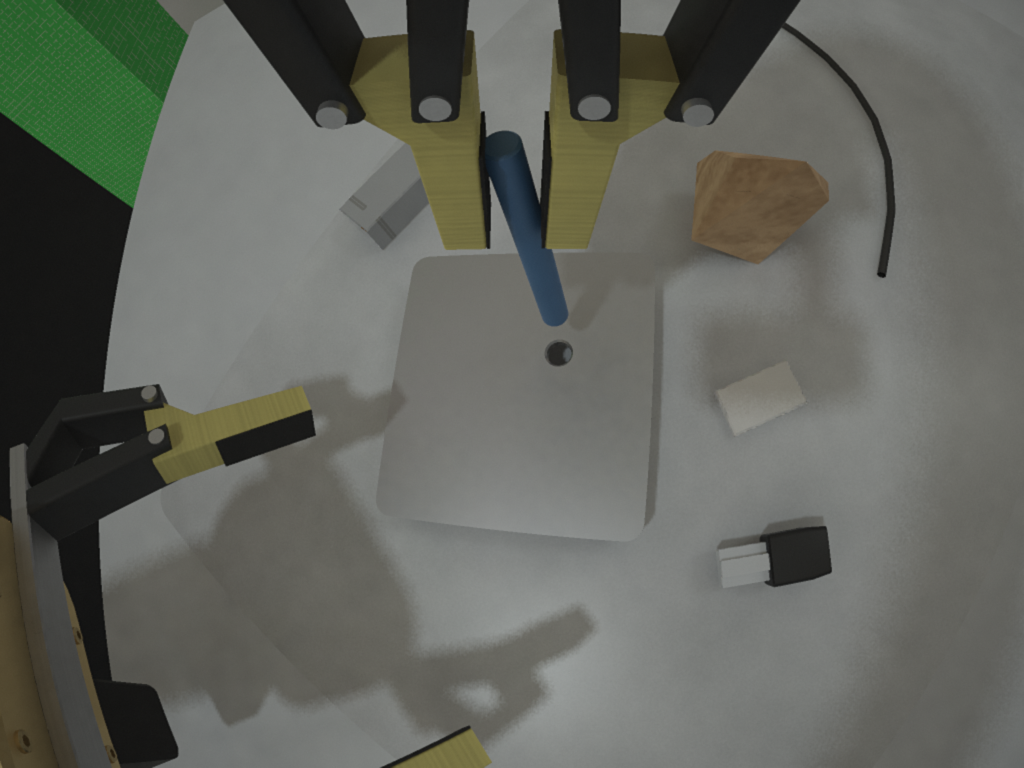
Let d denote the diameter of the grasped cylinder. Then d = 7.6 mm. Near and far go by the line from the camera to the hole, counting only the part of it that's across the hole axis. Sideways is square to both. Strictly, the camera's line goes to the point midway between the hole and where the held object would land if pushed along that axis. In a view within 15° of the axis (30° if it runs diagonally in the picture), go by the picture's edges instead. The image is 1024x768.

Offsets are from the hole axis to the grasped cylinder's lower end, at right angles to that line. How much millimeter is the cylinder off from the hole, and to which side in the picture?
3.7 mm to the right

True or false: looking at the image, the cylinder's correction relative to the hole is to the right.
False

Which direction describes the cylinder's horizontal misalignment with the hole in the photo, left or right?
Right

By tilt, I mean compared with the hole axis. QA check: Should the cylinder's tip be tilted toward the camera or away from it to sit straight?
The tip should be tilted 2° away from the camera.

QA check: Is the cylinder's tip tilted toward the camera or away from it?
The tip is tilted 2° toward the camera.

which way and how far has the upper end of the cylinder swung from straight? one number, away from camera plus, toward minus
+2°

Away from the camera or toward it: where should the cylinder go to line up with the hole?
Toward it

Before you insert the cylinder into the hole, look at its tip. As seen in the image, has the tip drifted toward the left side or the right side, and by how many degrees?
The left side, 3 degrees

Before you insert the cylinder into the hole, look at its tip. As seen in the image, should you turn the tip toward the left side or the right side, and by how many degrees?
The right side, 3 degrees
